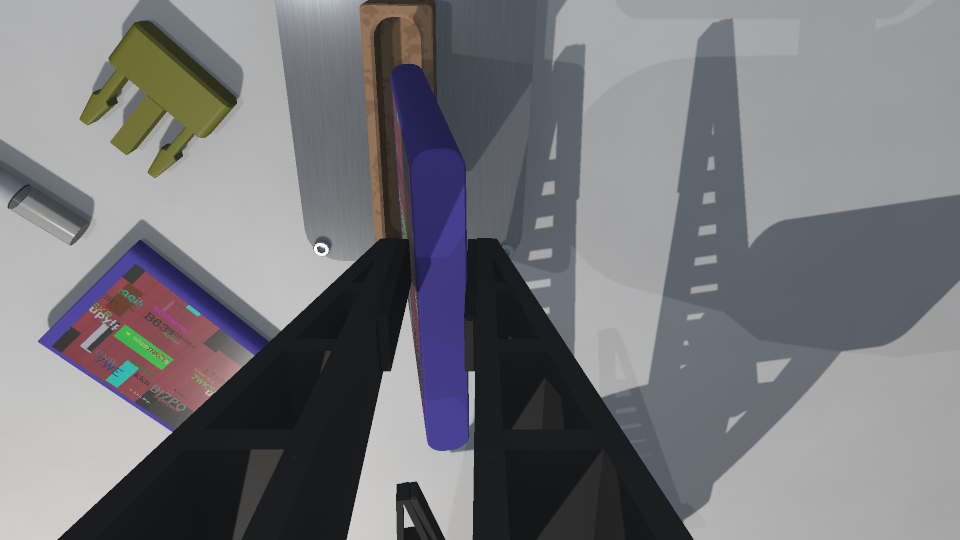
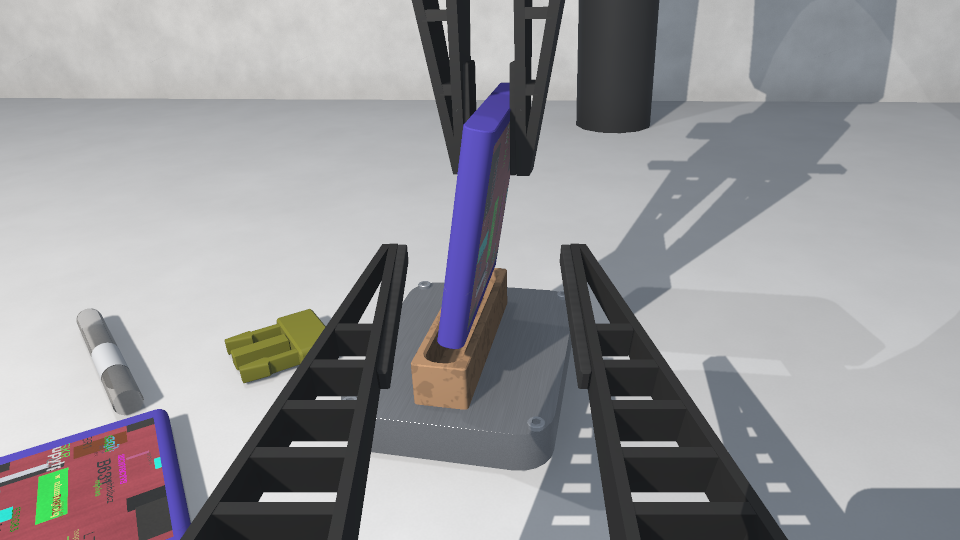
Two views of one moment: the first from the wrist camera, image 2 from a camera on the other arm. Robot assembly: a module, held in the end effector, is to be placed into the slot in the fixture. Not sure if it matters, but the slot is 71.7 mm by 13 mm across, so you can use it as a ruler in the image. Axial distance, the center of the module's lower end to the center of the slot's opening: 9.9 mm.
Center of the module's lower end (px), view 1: [413, 183]
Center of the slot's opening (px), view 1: [401, 145]
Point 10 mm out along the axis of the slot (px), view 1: [397, 156]
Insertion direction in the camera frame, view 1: [-0.01, -0.49, 0.87]
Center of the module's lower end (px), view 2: [469, 298]
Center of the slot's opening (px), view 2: [464, 310]
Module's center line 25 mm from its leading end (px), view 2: [478, 238]
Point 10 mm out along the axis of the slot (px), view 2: [463, 287]
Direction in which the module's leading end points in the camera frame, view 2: [-0.13, 0.87, 0.48]
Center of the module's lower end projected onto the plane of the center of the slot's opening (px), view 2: [470, 321]
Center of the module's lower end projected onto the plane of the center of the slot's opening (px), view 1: [416, 172]

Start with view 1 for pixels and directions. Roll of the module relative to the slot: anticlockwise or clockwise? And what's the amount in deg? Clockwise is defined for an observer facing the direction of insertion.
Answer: 1° anticlockwise

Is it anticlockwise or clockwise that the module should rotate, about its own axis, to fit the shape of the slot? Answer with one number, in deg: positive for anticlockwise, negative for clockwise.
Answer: -1

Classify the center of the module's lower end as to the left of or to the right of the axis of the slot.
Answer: Right

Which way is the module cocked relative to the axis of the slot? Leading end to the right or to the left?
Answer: Left

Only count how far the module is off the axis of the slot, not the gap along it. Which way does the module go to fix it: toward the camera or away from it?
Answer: Toward the camera, 7 mm.

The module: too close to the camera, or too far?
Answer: Too far
